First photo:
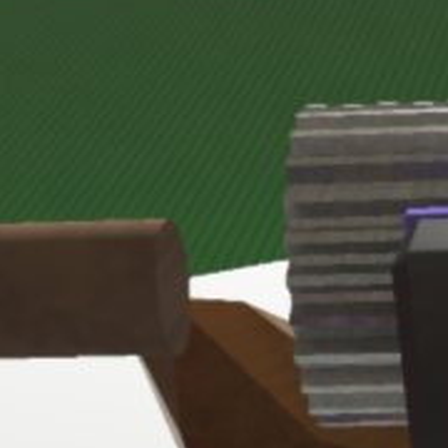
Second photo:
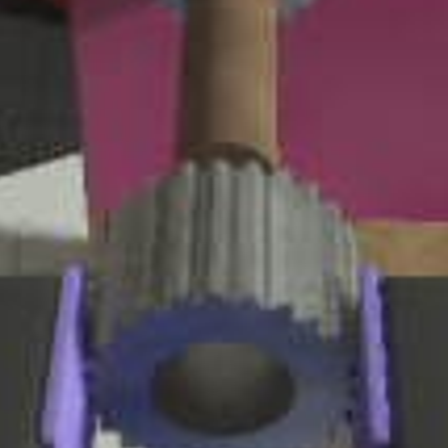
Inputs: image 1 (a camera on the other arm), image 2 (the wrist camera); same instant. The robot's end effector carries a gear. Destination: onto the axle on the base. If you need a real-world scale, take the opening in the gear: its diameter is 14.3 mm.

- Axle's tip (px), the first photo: (174,287)
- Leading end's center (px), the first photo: (316,269)
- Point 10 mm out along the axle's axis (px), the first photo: (283,284)
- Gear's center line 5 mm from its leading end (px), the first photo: (372,267)
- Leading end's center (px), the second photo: (226,257)
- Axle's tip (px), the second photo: (224,182)
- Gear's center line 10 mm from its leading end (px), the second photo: (224,327)
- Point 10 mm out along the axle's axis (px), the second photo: (223,244)
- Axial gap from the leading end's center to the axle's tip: 13 mm
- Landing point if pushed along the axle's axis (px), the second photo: (228,174)
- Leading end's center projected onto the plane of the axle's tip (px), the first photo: (173,273)

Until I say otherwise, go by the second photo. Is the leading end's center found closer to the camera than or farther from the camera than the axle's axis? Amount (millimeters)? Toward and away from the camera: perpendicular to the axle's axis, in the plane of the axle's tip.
1 mm closer

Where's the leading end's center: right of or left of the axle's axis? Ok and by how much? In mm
0 mm

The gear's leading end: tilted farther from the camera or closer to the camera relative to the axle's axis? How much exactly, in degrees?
0 deg
